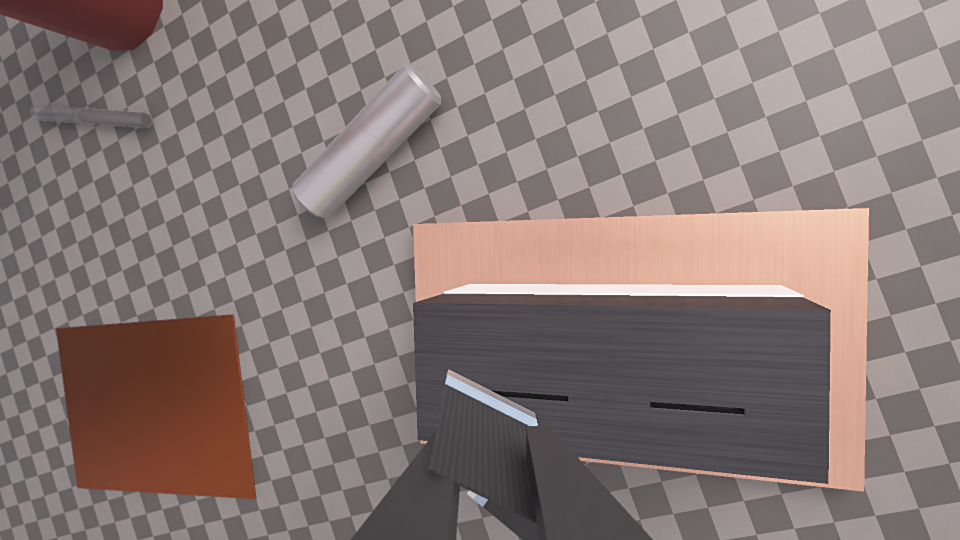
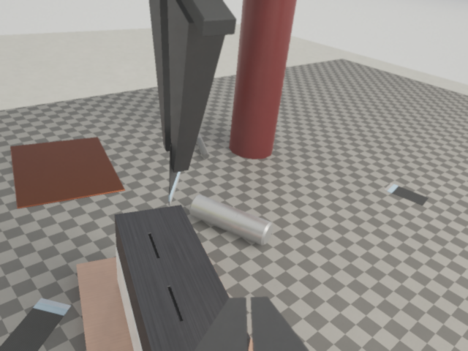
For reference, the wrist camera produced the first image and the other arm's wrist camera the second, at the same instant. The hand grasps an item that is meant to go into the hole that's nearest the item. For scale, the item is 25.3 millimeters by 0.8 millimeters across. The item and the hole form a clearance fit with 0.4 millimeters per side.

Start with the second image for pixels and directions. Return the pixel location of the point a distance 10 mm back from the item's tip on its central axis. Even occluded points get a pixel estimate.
(174, 179)
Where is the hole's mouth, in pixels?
(153, 245)
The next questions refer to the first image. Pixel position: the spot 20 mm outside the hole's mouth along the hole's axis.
(513, 416)
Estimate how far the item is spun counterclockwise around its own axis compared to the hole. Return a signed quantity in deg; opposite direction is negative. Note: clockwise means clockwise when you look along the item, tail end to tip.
-30
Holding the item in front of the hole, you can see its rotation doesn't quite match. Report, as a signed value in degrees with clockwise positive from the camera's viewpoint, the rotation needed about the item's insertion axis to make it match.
-30 degrees
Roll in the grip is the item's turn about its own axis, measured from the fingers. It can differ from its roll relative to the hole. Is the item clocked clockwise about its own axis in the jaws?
yes
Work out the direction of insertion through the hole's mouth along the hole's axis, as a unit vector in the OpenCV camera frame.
[0.32, -0.07, 0.95]
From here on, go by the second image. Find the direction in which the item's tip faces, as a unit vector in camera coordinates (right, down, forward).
[-0.13, 0.67, 0.73]
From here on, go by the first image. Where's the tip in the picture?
(491, 392)
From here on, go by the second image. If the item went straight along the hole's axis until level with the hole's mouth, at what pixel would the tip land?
(173, 241)
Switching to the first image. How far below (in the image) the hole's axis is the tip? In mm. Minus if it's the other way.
-13
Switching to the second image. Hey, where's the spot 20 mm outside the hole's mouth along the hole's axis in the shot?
(153, 220)
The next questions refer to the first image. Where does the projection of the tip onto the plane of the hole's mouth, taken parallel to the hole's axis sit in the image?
(526, 357)
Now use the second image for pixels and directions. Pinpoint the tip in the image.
(174, 190)
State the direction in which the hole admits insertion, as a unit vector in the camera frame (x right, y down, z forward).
[-0.10, 0.87, 0.49]
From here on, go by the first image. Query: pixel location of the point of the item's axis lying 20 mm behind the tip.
(492, 426)
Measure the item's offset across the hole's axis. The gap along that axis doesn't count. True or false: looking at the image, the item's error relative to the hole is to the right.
False
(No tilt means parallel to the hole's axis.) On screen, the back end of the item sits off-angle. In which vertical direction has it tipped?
Down
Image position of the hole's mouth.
(528, 396)
